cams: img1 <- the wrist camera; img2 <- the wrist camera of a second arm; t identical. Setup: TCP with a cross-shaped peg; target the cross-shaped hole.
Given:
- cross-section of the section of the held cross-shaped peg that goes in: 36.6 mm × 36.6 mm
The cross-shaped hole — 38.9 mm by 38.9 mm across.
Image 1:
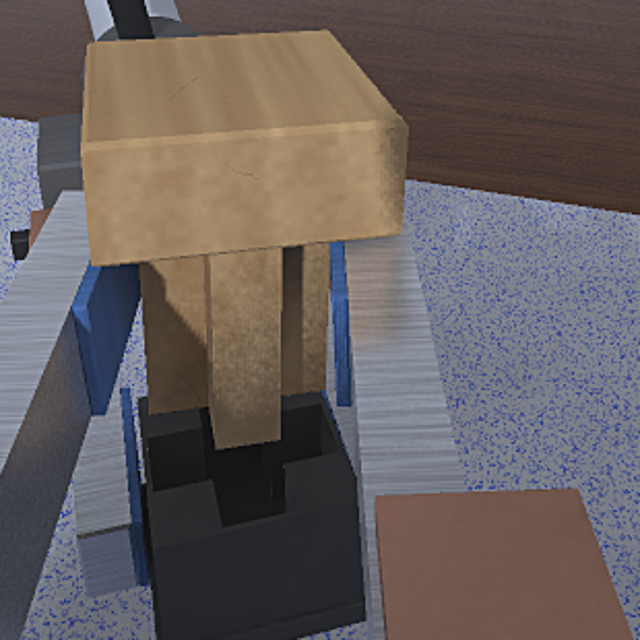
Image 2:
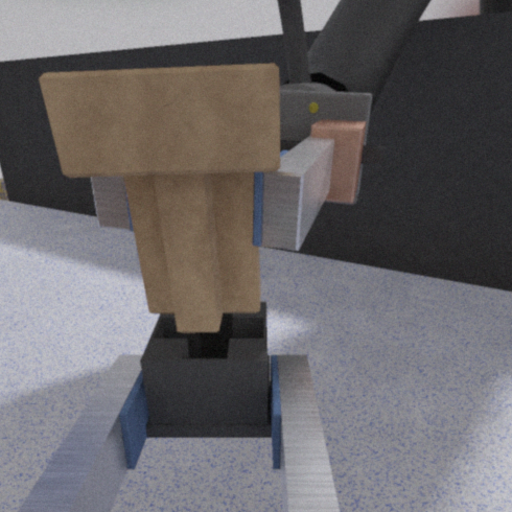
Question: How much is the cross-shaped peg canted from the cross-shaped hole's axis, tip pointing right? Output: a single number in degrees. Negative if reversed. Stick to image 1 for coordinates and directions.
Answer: -2
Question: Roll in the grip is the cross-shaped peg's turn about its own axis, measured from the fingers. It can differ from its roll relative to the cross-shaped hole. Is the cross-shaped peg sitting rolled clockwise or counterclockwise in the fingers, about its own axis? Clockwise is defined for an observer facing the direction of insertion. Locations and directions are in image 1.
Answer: counterclockwise
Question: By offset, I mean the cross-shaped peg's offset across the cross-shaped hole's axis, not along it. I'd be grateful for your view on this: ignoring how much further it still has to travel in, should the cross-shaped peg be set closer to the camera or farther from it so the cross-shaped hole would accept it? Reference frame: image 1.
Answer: closer
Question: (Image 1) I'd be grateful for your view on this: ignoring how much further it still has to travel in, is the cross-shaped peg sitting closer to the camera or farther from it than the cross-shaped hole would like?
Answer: farther
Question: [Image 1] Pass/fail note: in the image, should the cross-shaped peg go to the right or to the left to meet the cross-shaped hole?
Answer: To the right
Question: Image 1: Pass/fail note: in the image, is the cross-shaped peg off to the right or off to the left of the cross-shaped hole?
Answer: Off to the left
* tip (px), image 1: (235, 385)
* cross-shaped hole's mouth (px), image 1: (242, 445)
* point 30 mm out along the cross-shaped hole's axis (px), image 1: (234, 329)
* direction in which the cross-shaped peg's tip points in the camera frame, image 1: [-0.02, 0.93, 0.38]
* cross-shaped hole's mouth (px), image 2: (210, 327)
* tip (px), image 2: (207, 306)
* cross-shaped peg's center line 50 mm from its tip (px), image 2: (190, 151)
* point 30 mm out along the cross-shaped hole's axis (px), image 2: (205, 250)
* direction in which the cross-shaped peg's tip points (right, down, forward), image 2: [0.04, 0.87, 0.49]
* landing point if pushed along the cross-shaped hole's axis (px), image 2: (209, 335)
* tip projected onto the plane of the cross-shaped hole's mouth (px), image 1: (237, 428)
